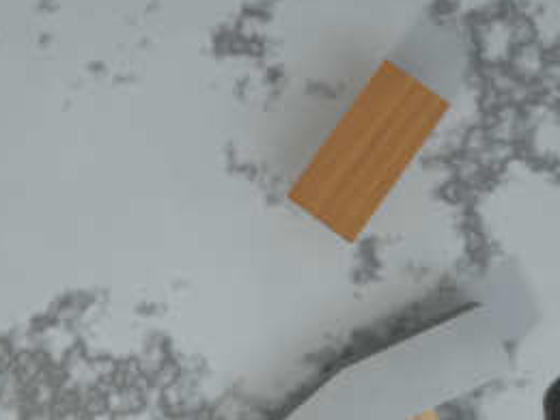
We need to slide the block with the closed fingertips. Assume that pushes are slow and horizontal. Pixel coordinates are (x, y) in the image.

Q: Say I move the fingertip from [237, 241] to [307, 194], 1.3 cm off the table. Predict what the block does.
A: It slides along with almost no turn.
